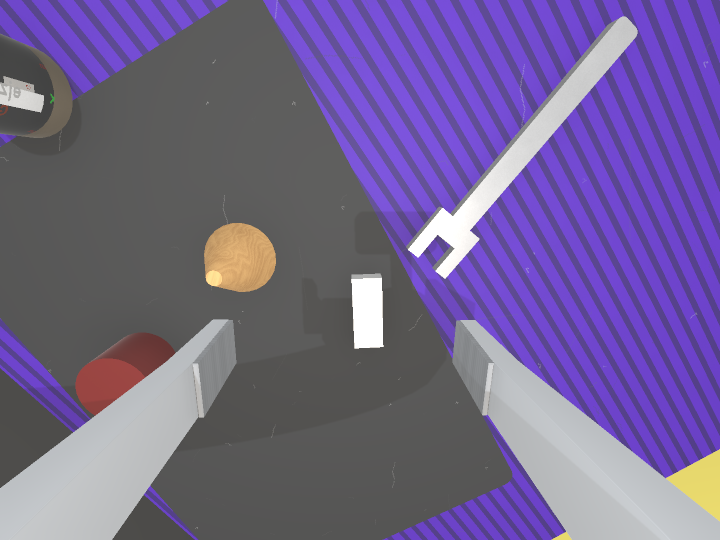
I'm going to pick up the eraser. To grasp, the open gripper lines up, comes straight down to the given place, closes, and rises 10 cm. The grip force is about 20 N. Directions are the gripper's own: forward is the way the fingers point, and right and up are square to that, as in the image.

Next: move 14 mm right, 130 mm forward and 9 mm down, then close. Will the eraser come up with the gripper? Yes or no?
Yes
